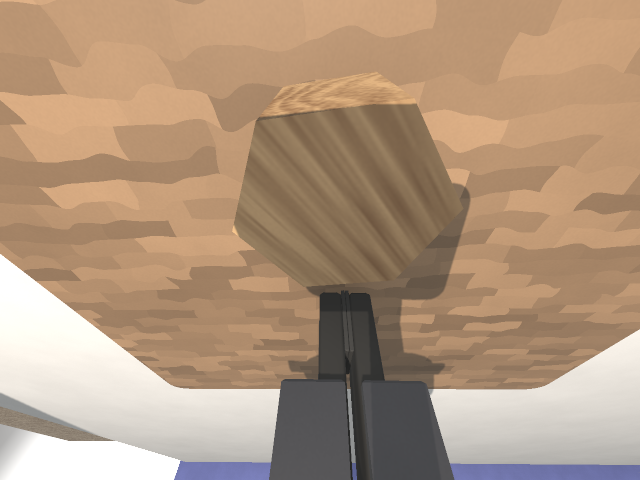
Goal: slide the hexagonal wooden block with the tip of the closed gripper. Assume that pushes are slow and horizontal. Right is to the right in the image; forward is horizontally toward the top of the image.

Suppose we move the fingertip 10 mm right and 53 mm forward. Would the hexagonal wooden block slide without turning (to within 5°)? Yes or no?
No

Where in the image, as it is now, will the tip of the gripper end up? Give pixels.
(387, 206)

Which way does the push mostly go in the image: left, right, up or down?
up

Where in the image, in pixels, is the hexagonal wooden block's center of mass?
(338, 182)
